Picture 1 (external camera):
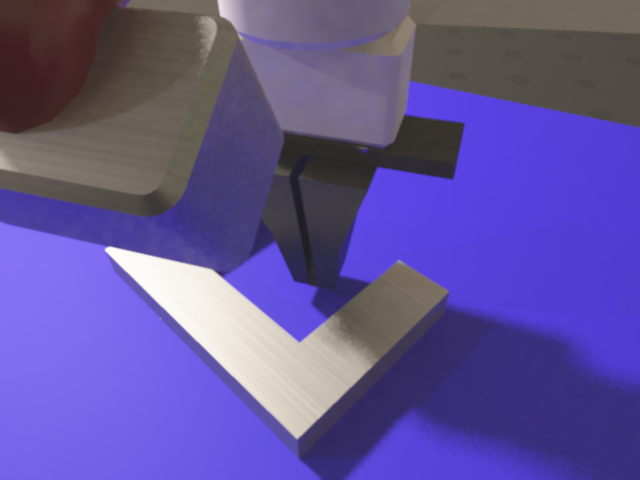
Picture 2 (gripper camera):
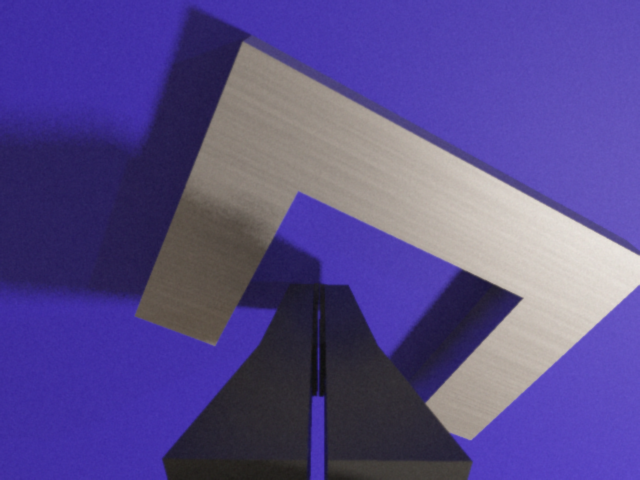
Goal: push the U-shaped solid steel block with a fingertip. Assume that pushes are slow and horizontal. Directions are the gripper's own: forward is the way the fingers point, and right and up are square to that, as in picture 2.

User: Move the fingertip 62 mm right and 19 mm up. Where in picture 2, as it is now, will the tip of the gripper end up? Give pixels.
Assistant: [552, 253]

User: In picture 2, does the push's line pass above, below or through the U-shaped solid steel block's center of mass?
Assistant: Below it

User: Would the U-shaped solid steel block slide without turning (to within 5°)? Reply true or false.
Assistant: false

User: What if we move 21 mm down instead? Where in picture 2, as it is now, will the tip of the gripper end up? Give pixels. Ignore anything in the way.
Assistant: [318, 360]

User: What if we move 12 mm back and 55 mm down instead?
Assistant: [317, 465]

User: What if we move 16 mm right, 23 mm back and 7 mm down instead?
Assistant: [383, 388]

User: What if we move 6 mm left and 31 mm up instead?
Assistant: [294, 210]

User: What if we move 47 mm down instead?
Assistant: [317, 417]

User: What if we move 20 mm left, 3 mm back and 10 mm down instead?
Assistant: [251, 340]
